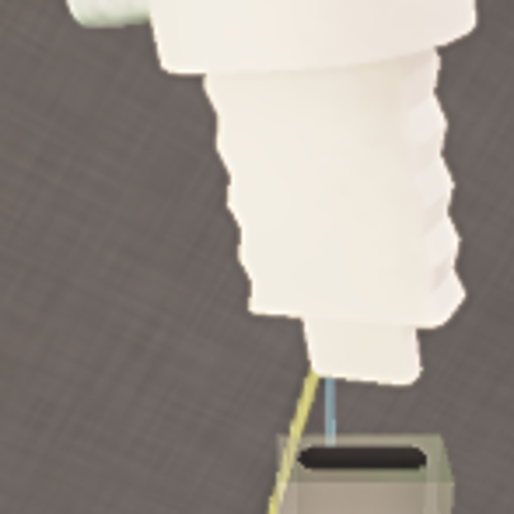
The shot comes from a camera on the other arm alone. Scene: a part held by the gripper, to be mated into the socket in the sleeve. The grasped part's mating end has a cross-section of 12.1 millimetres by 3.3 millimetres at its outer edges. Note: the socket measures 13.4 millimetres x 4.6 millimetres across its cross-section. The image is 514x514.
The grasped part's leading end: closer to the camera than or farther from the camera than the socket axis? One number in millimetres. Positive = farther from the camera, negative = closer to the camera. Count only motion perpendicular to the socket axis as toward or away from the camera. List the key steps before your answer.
Tip at (365, 372), socket at (362, 457)
Gap along the axis ≈ 8.2 mm
Pushed straight in, it lands at (362, 440)
Its miss has a component of 17.9 px farther from the camera
Scale that way ≈ 5.26 px/mm
Offset = 17.9 / 5.26 = 3.4 mm
So: 3.4
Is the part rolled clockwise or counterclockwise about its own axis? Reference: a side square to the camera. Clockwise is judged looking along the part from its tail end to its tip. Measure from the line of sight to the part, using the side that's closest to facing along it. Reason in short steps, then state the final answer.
Across its tip, its midline runs from (317, 366) to (416, 377)
Square to the camera, that would run from (311, 380) to (420, 363)
So it's rolled about 29° clockwise
So: clockwise
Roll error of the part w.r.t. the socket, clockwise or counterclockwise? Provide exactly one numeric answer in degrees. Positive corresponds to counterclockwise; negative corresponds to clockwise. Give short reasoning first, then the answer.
Across its tip, its midline runs from (317, 366) to (416, 377)
Matched to the socket, that would run from (311, 380) to (420, 364)
So it's rolled about 28° clockwise
So: -28
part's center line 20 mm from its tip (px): (337, 190)
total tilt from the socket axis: 10 deg
